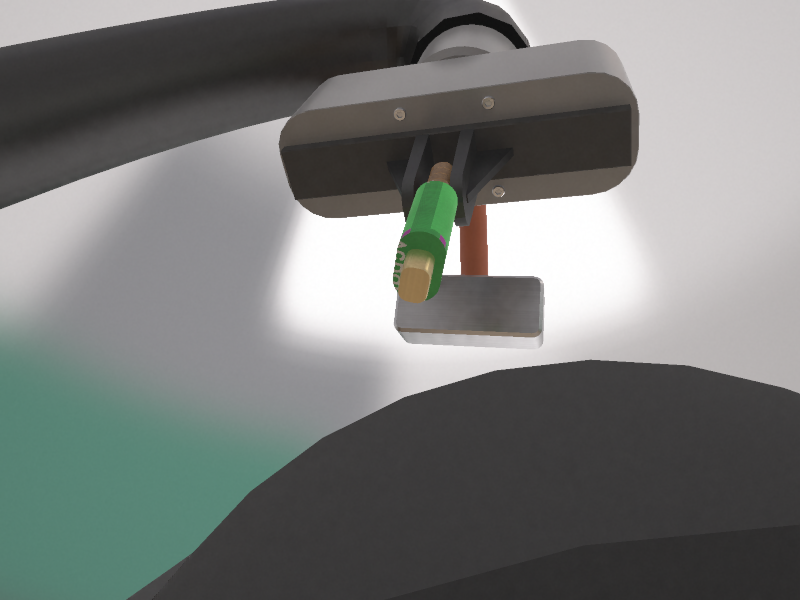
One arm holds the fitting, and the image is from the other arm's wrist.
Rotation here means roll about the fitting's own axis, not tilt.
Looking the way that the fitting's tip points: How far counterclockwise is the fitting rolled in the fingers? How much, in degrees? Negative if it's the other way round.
+19

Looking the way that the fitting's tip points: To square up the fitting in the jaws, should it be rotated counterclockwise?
no

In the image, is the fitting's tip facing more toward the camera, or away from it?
toward
